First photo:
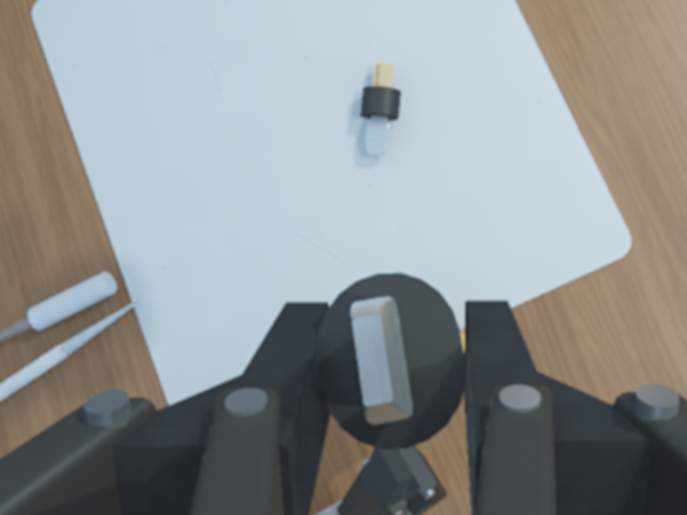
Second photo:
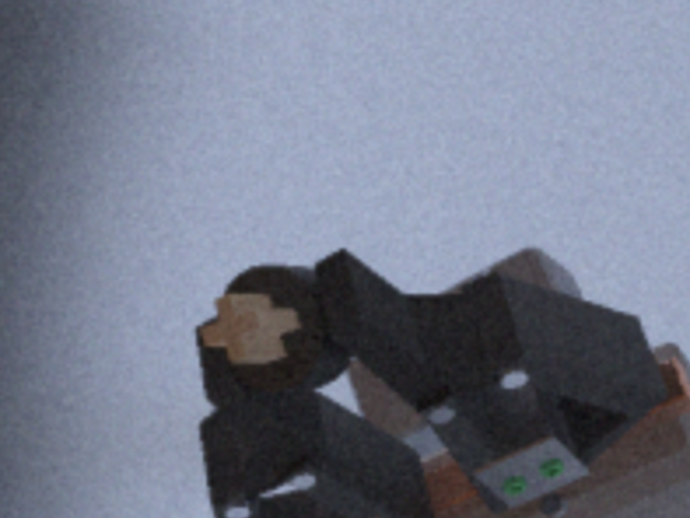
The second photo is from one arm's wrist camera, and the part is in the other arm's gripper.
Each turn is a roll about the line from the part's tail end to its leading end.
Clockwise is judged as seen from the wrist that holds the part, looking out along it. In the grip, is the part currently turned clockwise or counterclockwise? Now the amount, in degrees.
Counterclockwise, 9.4°

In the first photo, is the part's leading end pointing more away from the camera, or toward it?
Away

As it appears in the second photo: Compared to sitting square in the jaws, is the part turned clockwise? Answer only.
Yes

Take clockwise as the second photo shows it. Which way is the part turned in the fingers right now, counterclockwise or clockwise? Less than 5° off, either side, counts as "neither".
Clockwise

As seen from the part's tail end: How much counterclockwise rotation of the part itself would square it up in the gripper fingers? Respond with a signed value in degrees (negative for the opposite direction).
-9.4

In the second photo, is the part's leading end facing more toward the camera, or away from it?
Toward
